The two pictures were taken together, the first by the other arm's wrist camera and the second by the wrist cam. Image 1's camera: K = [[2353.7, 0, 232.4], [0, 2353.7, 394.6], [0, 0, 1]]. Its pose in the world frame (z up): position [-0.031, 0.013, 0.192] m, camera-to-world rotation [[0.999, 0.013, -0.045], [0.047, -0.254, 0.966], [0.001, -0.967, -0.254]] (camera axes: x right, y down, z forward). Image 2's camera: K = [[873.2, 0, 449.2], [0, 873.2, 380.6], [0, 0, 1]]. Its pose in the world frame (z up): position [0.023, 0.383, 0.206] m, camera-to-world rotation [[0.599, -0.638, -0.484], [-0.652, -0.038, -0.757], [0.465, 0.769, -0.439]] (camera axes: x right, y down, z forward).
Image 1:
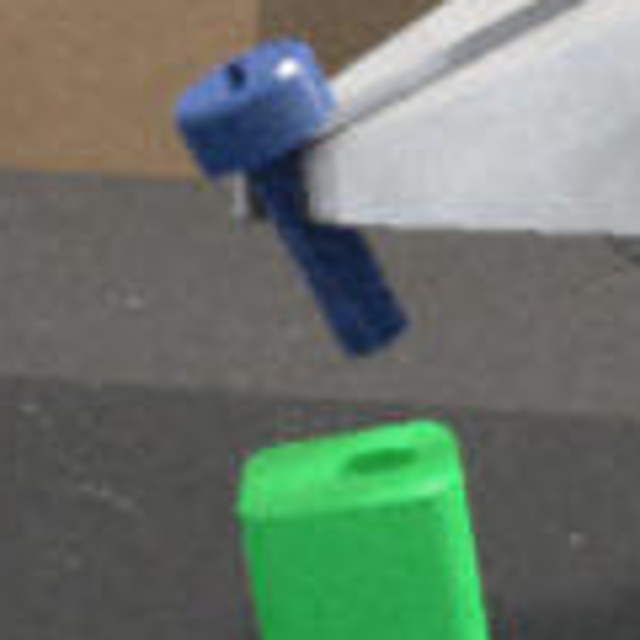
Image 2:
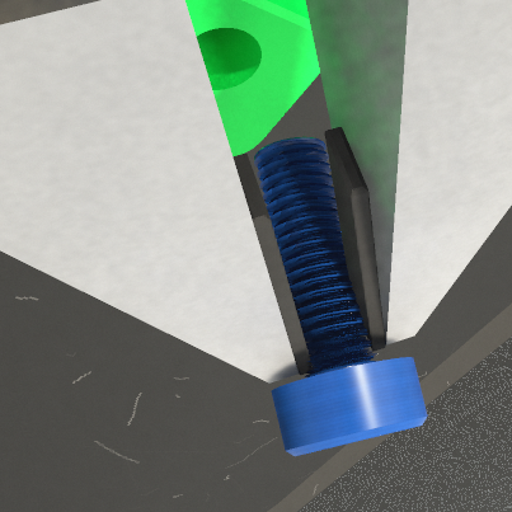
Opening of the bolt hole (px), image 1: (376, 461)
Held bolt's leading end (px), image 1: (376, 339)
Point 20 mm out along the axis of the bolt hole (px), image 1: (352, 316)
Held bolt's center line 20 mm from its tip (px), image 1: (307, 209)
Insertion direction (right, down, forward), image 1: [0.17, 0.95, 0.24]
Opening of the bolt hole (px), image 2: (221, 60)
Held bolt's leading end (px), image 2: (289, 150)
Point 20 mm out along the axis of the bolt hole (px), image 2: (261, 173)
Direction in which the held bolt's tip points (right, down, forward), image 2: [-0.24, -0.97, 0.04]
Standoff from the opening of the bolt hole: 17 mm
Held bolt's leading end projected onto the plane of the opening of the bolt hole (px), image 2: (253, 54)
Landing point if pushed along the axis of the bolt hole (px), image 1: (397, 465)

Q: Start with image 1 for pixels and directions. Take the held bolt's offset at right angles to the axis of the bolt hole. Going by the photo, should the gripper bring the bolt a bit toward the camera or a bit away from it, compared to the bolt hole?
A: A bit away from the camera, 4 mm.

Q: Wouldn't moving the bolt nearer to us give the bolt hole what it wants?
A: No

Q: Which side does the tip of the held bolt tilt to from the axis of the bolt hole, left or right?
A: Right

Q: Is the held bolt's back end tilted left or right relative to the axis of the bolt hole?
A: Left

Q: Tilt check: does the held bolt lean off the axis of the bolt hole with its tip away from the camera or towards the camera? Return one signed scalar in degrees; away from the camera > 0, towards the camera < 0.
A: 9

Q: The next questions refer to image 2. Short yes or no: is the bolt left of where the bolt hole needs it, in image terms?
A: No

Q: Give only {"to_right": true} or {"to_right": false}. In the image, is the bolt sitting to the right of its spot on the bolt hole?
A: {"to_right": true}
